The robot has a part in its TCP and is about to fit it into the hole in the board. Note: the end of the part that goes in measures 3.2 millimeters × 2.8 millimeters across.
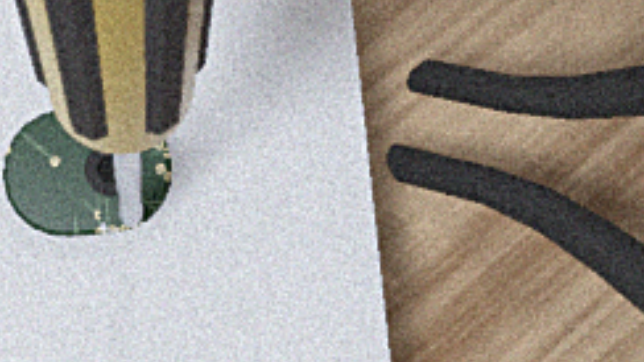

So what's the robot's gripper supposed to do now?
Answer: Swing the part's tail end 2 degrees left and 8 degrees down in the image, pivoting on its tip. Turn it 6 degrees counterclockwise, as seen from its tail end. Shift the part 3.1 mm left and 6.8 mm up in the image. Then slide it straight in.

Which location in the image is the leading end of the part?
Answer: [131, 217]

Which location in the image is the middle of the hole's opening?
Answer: [110, 169]

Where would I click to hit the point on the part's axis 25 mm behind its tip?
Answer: [128, 181]

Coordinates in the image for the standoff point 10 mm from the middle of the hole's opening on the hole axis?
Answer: [105, 163]

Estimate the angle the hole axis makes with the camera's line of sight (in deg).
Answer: 6

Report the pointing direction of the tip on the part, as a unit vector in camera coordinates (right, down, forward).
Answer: [0.00, 0.32, 0.95]

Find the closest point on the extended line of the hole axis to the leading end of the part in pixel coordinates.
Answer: [109, 168]

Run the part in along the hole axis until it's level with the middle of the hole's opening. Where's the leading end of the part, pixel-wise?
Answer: [131, 217]

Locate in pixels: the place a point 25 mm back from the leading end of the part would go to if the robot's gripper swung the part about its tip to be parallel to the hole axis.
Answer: [120, 208]

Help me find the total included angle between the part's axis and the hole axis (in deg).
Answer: 8
